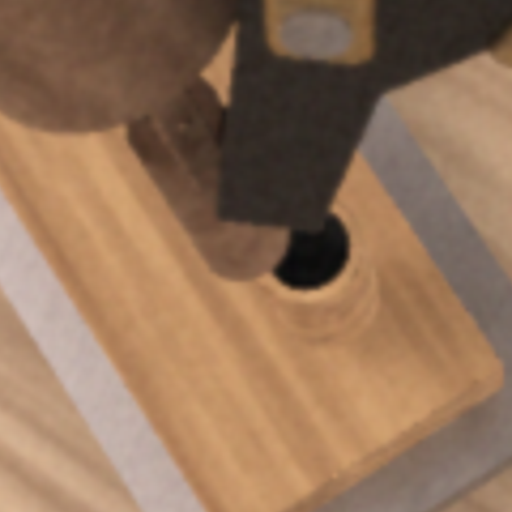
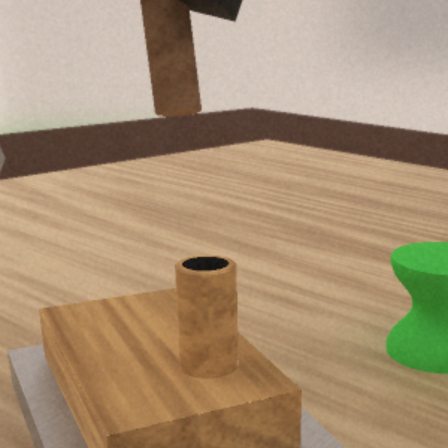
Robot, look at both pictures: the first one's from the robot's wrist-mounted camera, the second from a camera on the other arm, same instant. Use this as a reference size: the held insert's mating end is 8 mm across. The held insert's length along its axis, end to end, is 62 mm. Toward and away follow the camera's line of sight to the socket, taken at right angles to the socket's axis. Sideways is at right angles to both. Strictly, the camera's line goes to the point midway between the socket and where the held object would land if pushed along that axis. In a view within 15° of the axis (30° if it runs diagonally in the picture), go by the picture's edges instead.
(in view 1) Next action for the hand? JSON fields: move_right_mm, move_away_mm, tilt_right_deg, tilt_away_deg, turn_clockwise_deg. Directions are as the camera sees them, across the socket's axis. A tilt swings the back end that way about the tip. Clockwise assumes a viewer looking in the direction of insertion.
{"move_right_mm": 5.0, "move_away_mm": 5.5, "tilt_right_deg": 2, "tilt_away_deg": -15, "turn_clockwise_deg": 0}
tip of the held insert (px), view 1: (246, 242)
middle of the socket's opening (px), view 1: (307, 248)
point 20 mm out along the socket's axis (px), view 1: (283, 192)
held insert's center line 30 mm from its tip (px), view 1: (134, 53)
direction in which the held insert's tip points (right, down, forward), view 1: [0.35, 0.25, 0.90]
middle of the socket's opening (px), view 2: (205, 263)
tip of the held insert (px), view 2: (178, 112)
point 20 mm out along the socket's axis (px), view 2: (201, 161)
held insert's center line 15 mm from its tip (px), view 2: (167, 23)
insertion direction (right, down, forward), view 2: [-0.03, 0.93, 0.37]
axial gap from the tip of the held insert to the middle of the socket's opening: 30 mm
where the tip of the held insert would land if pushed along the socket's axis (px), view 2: (186, 274)
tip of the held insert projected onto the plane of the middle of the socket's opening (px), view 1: (286, 316)
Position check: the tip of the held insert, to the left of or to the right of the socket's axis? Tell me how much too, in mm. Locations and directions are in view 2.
left, 4 mm
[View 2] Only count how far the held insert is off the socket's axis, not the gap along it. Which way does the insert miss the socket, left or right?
left
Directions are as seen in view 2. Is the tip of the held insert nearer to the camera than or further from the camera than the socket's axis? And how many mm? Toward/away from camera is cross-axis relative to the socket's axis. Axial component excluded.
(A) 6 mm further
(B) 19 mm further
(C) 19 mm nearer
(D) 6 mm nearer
D
